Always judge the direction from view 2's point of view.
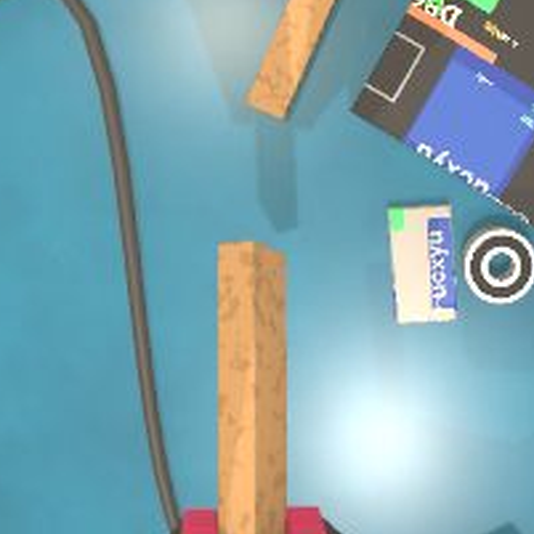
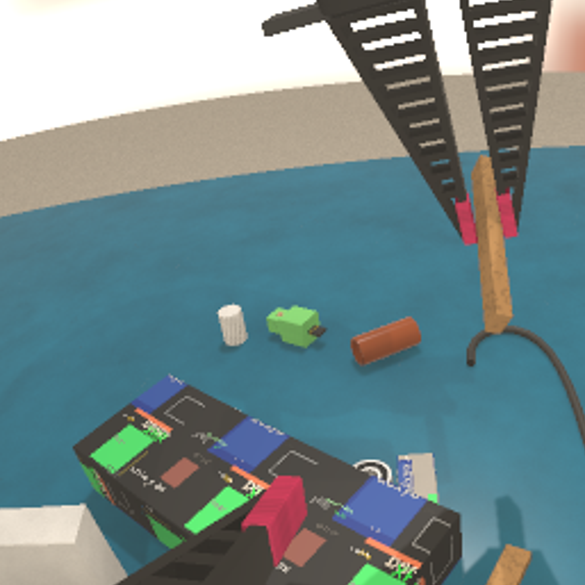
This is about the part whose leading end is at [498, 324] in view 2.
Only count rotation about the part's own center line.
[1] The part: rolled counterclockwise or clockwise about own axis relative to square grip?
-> Clockwise
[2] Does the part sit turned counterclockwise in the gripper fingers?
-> No
